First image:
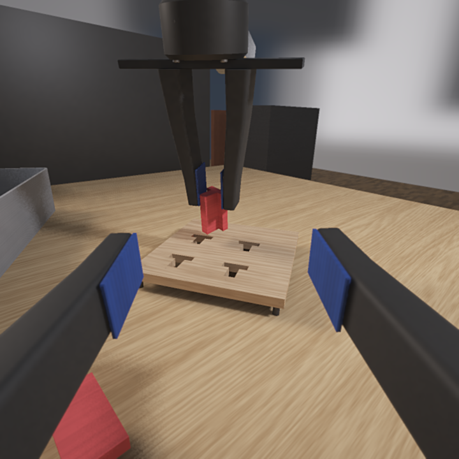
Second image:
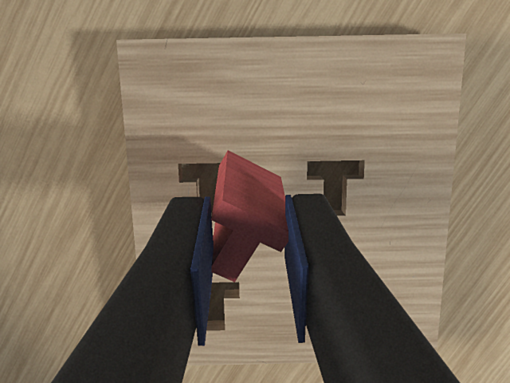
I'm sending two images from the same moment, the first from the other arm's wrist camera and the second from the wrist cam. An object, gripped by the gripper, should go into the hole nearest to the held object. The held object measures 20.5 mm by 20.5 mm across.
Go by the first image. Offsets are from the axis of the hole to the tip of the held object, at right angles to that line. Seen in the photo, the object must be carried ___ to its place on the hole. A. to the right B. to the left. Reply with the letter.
B
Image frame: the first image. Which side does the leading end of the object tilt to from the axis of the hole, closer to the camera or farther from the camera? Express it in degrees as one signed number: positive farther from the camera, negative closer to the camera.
+11
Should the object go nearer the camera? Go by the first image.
No
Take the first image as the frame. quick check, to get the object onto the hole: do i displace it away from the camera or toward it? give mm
away from the camera, 1 mm
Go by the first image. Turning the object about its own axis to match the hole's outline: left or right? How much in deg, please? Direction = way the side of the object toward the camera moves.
Right, 30°
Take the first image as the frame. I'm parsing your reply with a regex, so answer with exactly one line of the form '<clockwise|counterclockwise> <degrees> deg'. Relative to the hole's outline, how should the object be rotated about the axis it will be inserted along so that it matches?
counterclockwise 30 deg
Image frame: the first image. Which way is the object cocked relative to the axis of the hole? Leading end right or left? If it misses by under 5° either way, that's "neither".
neither
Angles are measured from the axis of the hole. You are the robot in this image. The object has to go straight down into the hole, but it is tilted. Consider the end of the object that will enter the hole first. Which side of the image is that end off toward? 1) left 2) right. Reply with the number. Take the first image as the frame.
2
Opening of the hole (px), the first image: (199, 239)
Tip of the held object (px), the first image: (212, 228)
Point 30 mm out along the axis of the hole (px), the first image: (199, 210)
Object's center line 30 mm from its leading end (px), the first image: (211, 200)
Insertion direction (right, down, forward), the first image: [-0.03, 0.93, 0.36]
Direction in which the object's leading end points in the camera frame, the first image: [0.02, 0.85, 0.53]
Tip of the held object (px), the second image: (240, 188)
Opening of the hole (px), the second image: (208, 191)
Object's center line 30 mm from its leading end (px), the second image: (239, 231)
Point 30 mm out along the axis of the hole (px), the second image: (198, 214)
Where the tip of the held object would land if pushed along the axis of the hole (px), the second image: (241, 181)
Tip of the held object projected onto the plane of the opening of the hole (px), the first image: (212, 239)
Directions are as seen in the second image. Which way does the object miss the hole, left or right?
right
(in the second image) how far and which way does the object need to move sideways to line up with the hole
12 mm left
